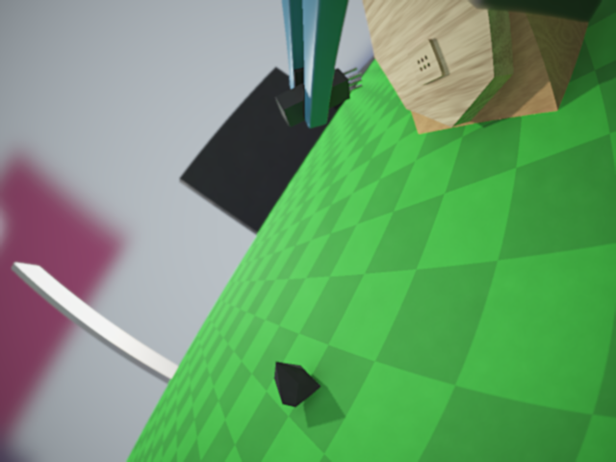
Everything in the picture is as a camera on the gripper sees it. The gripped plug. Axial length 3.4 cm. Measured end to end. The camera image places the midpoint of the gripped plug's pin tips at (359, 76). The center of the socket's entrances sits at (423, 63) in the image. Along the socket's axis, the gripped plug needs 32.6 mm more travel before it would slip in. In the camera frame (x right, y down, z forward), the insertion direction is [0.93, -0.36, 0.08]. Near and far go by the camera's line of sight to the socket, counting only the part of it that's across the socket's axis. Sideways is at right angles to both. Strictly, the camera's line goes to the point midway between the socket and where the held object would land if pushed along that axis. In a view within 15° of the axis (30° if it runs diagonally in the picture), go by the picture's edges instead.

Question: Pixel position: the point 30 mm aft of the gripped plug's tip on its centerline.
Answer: (292, 107)

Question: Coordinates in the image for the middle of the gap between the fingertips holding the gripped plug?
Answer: (308, 107)

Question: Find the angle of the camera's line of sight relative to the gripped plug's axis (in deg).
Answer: 70.6 degrees

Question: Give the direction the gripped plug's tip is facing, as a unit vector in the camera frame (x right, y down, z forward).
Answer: [0.89, -0.46, -0.02]

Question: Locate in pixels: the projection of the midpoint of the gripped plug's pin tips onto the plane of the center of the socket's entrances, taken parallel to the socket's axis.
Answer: (425, 62)

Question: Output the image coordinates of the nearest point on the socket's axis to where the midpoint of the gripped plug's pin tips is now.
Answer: (358, 78)

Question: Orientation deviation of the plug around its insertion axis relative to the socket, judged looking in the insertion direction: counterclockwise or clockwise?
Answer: counterclockwise

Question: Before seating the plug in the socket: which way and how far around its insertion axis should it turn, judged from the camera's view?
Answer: clockwise 32.6°

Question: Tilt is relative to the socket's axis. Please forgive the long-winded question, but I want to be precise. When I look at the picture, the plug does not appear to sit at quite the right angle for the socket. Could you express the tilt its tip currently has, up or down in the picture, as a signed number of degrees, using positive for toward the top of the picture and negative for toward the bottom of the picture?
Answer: +8.4°

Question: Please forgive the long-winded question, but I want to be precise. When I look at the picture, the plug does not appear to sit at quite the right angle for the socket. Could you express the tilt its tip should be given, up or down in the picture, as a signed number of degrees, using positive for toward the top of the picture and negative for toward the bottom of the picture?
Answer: -8.4°

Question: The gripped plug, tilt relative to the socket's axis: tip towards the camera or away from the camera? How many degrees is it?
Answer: towards, 2.8 degrees

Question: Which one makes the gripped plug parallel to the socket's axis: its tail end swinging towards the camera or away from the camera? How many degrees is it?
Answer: towards, 2.8 degrees
